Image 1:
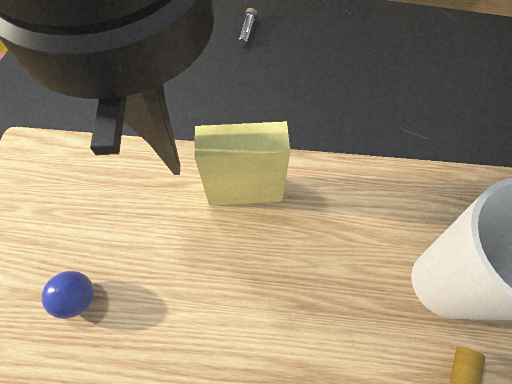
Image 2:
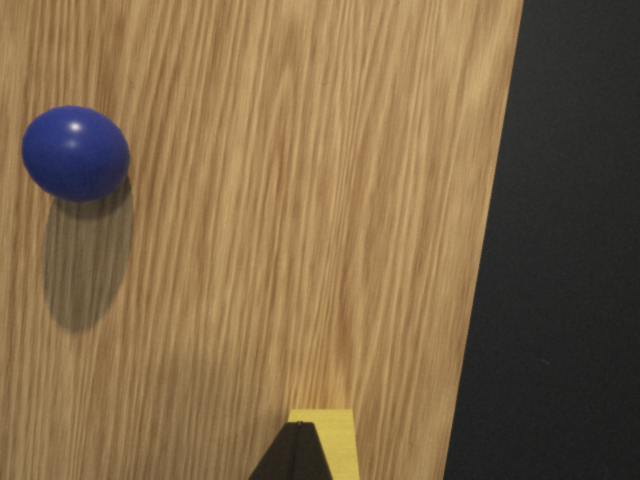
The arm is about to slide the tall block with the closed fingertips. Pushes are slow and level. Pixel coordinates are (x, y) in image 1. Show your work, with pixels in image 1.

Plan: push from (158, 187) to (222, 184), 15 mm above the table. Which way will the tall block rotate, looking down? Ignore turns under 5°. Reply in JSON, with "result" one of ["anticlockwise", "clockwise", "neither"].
Center of mass: (243, 168)
The line of the push goes through the center of mass.
That leaves almost no lever to turn it.
Answer: {"result": "neither"}
